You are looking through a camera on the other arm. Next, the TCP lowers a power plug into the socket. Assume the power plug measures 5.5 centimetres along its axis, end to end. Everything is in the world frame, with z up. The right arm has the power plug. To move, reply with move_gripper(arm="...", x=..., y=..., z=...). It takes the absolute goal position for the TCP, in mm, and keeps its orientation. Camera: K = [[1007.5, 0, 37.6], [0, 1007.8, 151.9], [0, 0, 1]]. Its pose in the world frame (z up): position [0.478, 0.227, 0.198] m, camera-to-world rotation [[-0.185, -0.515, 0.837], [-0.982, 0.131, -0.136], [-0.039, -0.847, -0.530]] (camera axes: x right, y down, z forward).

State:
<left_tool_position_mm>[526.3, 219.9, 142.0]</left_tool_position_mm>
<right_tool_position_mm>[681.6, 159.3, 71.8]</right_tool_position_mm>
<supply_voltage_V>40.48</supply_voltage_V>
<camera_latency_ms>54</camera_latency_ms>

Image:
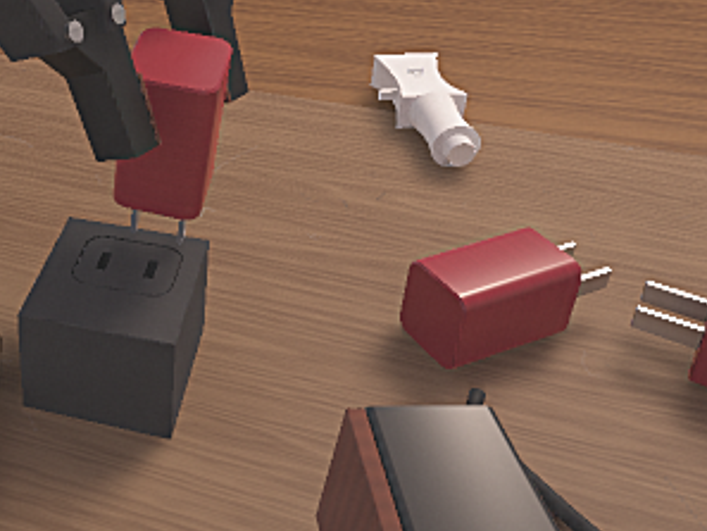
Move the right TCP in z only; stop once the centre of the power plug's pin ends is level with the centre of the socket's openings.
move_gripper(arm="right", x=681.6, y=159.3, z=68.9)
